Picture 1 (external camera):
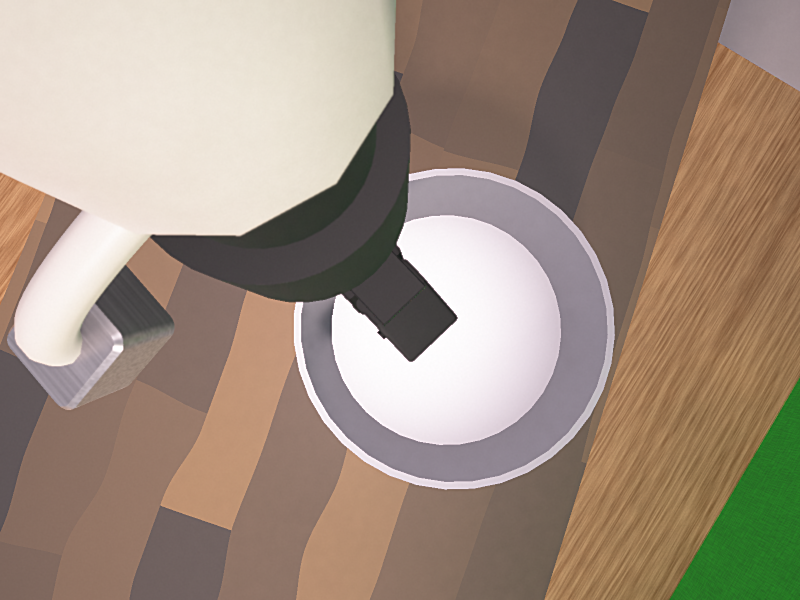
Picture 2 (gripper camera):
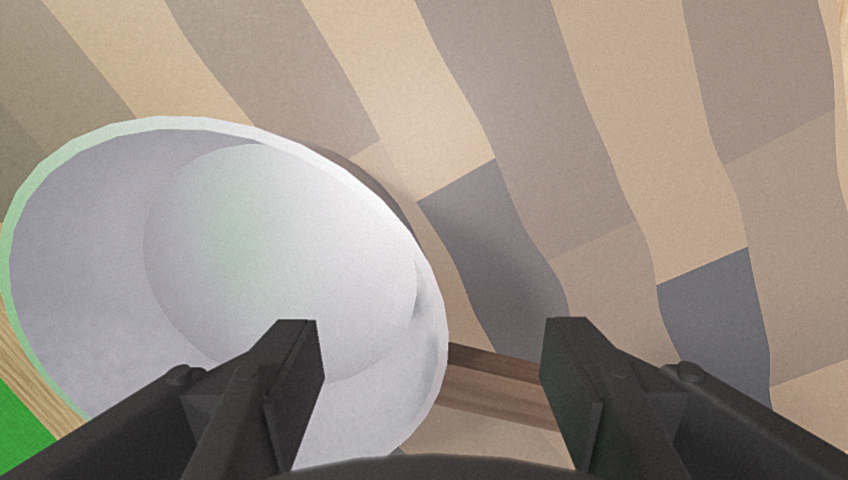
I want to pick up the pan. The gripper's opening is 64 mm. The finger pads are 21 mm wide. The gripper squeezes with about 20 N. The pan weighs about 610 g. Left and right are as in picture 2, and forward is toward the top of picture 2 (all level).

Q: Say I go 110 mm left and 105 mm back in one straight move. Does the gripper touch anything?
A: No
